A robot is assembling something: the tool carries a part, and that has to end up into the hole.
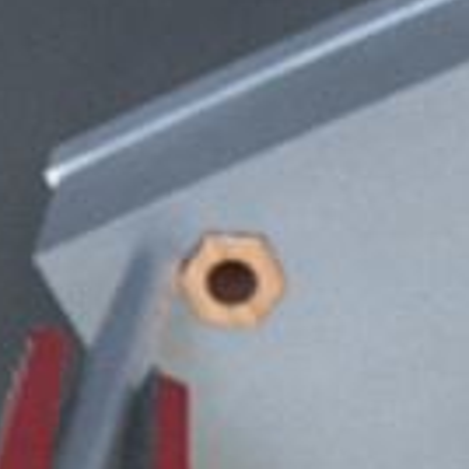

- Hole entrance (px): [231, 282]
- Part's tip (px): [156, 258]
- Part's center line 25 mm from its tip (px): [124, 342]
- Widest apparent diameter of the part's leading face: 52 px
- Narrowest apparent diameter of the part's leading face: 47 px
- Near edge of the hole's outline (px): [233, 258]
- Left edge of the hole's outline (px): [204, 280]
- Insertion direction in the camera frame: [0.05, -0.53, 0.85]
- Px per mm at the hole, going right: 7.6
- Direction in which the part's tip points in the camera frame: [0.14, -0.48, 0.87]
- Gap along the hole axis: 0 mm
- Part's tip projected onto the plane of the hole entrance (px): [156, 256]

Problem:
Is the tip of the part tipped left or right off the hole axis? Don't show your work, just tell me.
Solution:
Right

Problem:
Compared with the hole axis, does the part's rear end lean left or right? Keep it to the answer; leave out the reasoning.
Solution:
Left

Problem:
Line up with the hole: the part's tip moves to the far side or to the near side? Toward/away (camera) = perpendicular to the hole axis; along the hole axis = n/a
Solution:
Far side

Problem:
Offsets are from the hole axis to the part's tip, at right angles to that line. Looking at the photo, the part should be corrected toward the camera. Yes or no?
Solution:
No

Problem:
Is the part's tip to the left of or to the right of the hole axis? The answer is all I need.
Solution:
Left

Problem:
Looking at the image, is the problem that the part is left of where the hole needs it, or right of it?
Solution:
It's left of it.

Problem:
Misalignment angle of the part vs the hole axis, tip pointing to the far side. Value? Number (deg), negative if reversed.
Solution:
+3

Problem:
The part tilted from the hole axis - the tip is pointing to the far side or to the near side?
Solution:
Far side
